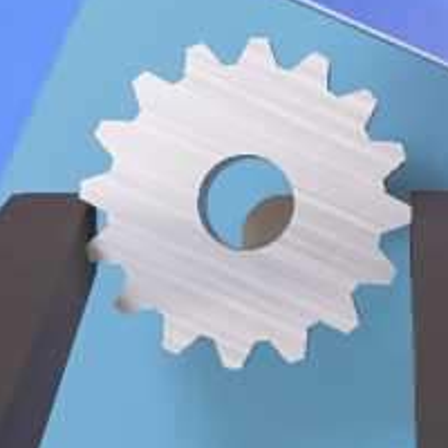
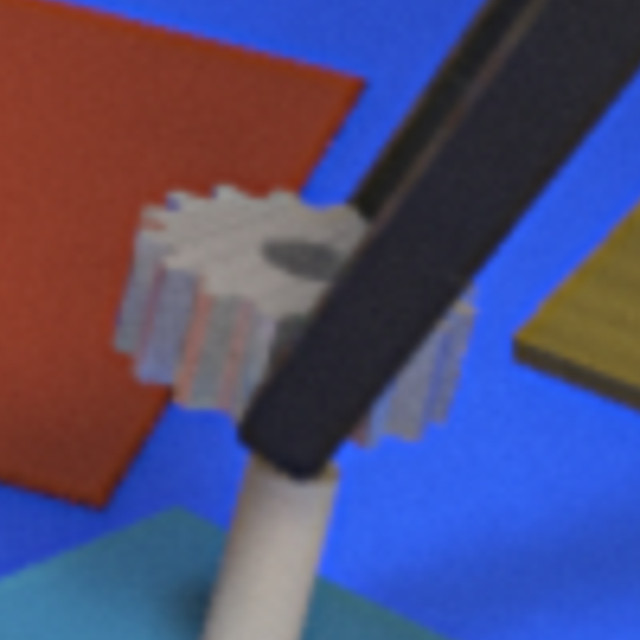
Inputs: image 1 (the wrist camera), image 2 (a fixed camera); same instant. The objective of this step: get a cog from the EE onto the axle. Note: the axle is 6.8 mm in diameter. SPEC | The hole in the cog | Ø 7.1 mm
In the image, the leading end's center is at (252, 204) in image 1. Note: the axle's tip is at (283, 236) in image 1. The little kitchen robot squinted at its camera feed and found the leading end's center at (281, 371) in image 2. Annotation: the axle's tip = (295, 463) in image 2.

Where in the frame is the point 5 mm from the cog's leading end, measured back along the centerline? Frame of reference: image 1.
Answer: (248, 203)

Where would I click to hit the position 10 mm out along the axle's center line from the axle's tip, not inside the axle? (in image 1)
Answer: (277, 235)

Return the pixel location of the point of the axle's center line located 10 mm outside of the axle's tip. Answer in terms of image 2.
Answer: (327, 335)

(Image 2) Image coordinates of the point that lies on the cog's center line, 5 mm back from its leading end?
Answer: (297, 306)

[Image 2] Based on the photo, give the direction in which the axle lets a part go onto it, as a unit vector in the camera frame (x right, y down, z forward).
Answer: [-0.24, 0.89, 0.39]

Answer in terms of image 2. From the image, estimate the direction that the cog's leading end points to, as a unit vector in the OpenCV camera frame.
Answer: [-0.24, 0.89, 0.39]

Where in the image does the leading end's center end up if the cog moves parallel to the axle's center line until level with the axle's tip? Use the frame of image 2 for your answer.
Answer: (258, 464)

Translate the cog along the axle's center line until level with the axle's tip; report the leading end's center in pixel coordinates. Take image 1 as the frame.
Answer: (258, 206)

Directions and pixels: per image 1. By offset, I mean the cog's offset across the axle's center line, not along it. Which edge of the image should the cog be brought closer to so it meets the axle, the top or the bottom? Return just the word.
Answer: bottom

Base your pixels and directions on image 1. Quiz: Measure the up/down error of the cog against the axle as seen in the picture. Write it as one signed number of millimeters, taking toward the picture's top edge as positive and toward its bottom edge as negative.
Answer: +2.4 mm

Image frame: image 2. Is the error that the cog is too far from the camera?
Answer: No
